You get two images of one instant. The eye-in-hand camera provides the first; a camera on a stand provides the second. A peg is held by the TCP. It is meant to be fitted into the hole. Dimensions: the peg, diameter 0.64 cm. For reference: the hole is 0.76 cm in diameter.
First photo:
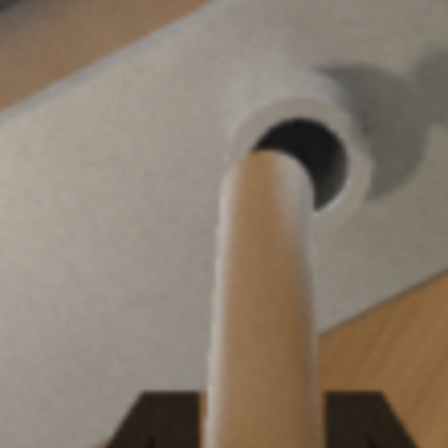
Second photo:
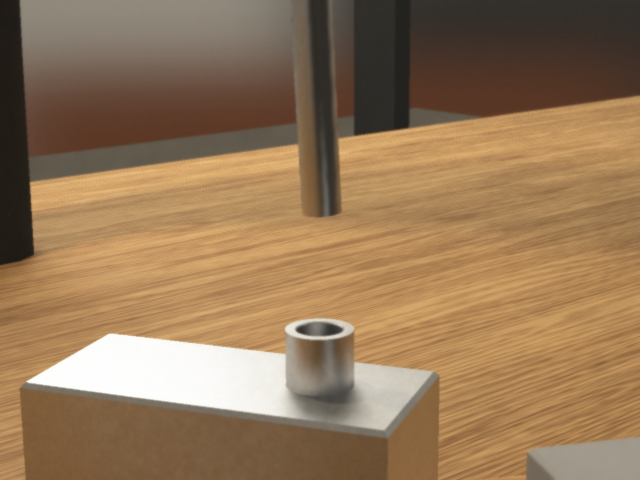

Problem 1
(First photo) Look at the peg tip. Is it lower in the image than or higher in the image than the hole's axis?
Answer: higher
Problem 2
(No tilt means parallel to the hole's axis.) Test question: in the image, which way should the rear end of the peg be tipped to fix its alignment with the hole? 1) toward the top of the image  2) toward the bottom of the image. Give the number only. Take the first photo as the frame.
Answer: 1
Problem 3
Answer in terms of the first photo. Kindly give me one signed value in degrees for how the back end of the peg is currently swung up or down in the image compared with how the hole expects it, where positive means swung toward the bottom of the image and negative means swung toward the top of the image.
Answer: +3°
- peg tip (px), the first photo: (267, 194)
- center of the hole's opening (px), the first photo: (299, 167)
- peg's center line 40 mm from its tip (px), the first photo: (263, 419)
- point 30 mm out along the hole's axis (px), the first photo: (305, 283)
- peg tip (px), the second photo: (321, 212)
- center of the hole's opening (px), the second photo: (319, 328)
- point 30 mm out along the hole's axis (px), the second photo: (318, 143)
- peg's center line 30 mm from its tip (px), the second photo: (312, 23)
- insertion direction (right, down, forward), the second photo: [0.01, 0.97, 0.24]
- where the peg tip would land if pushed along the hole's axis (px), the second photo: (322, 321)
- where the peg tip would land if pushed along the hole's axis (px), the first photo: (266, 131)
